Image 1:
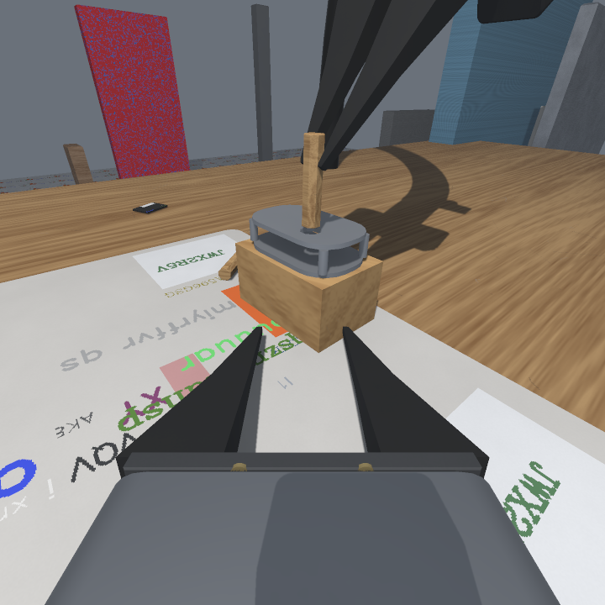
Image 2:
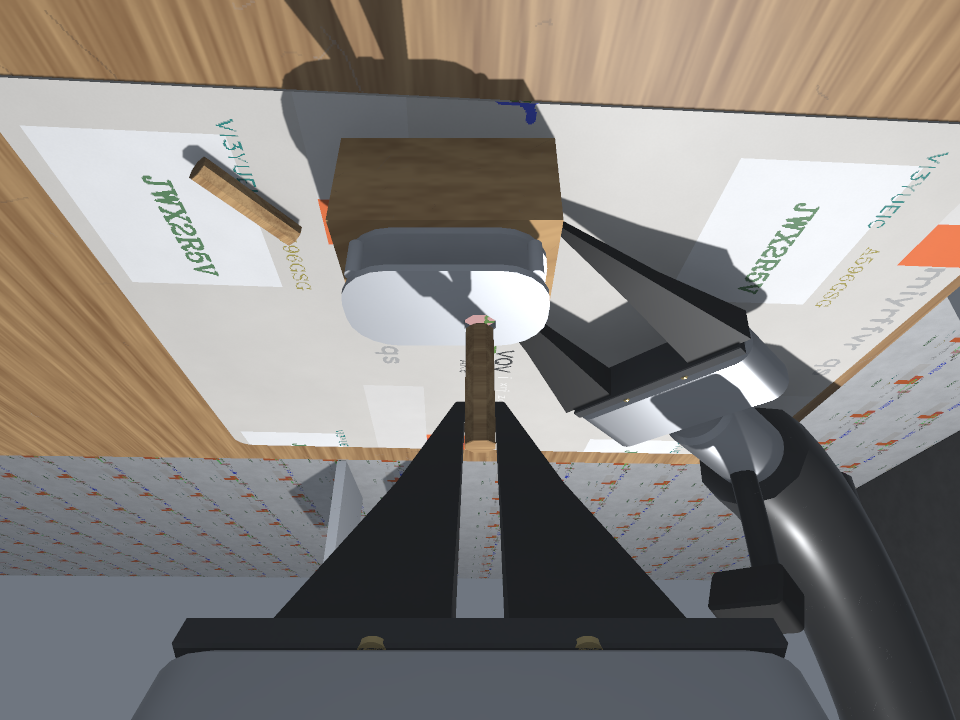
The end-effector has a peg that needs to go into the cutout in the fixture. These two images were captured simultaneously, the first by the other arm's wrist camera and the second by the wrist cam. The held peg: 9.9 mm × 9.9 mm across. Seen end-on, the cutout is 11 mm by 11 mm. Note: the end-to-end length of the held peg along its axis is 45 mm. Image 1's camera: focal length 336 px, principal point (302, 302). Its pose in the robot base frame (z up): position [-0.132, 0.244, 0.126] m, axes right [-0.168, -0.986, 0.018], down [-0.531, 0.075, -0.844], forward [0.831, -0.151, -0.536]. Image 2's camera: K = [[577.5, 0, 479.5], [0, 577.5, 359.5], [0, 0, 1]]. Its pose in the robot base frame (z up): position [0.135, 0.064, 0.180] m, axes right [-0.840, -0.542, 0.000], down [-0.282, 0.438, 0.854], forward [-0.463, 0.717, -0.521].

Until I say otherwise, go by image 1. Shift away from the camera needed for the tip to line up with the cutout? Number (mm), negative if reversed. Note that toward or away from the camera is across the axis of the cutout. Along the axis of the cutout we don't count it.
0

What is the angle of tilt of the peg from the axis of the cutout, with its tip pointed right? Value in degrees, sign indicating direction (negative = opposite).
0
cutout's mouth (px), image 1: (310, 230)
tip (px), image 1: (310, 225)
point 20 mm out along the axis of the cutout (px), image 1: (311, 193)
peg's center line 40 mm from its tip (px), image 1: (314, 145)
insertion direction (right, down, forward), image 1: [-0.02, 0.84, 0.54]
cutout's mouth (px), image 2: (479, 324)
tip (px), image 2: (479, 330)
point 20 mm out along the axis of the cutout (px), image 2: (479, 372)
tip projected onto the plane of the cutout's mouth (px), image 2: (479, 324)
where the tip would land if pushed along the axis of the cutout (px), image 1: (310, 230)

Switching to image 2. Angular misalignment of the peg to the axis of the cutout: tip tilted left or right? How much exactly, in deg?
0°
